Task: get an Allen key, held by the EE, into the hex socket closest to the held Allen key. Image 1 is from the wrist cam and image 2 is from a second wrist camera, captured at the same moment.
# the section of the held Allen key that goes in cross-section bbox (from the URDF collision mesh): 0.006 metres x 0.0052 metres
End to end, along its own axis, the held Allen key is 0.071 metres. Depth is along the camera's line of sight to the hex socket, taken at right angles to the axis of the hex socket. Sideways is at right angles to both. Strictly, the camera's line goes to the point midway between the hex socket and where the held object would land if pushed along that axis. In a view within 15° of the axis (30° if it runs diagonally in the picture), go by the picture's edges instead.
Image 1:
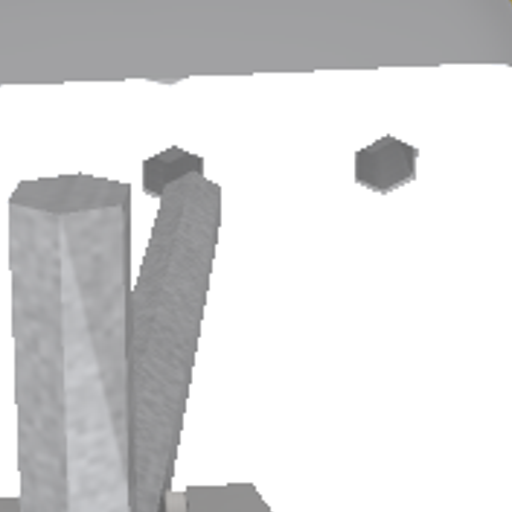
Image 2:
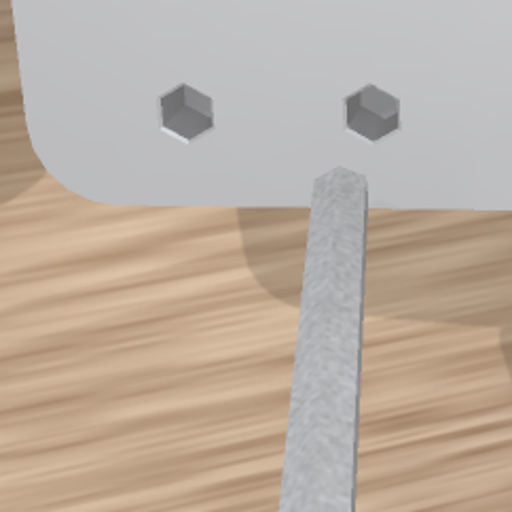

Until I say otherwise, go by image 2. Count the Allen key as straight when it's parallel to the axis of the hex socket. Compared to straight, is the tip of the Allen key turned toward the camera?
Yes
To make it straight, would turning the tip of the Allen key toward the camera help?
No
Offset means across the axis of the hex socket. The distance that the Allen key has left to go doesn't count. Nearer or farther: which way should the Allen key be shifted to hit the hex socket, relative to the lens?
Nearer
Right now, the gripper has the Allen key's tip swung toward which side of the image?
Left
